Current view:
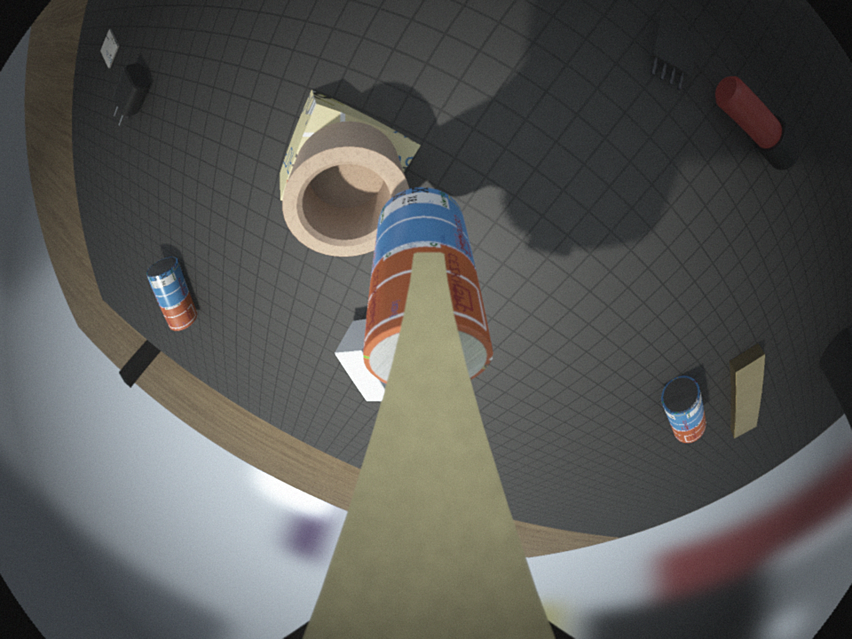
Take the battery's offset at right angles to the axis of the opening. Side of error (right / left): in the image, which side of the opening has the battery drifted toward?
Right
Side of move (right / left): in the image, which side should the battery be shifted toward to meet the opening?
Left
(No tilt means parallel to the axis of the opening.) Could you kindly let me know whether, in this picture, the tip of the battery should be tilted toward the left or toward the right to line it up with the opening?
The tip should be tilted toward the left.
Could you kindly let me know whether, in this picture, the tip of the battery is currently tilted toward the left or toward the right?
The tip is tilted toward the right.
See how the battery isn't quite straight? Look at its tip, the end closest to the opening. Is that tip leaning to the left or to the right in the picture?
Right
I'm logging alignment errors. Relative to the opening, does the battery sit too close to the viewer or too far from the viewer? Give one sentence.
It sits too far from the viewer.
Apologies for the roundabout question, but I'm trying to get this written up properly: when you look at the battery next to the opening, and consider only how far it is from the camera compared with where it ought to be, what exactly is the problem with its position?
It's too far from the camera
